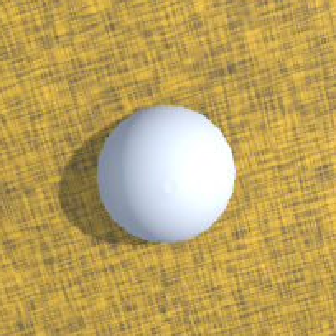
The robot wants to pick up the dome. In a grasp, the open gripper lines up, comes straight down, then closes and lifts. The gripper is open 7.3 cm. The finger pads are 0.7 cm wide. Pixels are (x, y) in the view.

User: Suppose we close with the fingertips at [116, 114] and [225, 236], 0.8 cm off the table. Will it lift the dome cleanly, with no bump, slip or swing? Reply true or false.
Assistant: true
